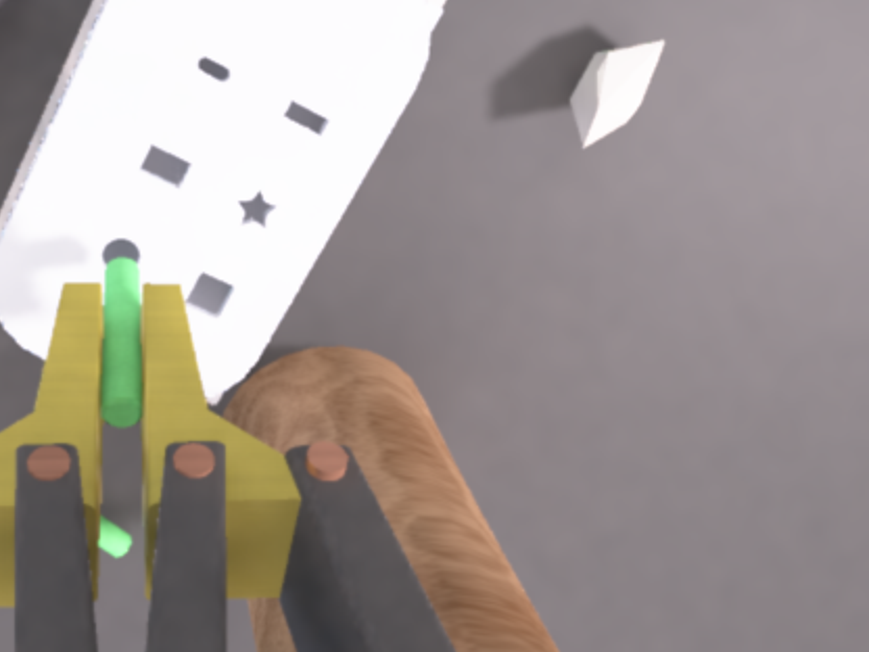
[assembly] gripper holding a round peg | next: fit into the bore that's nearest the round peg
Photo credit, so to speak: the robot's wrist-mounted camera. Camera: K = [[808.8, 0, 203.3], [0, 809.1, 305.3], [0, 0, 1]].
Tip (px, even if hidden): [122, 270]
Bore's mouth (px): [121, 256]
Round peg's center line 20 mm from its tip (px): [122, 349]
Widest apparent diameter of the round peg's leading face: 28 px
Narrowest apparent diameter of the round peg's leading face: 22 px
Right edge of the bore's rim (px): [140, 255]
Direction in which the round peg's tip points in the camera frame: [-0.08, -0.62, 0.78]
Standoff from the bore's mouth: 7.3 mm
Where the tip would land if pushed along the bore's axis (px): [121, 255]
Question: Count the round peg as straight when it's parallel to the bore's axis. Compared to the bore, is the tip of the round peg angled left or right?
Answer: Right.
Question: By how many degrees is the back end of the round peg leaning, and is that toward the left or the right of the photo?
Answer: 3°, toward the left.
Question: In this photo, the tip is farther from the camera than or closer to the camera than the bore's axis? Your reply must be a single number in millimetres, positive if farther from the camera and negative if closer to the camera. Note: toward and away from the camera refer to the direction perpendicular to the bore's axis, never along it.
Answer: -0.2
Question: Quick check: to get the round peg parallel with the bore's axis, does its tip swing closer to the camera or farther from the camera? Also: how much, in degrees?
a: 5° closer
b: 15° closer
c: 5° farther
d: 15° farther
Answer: d
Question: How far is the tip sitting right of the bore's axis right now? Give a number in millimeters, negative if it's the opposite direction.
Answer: 0.0
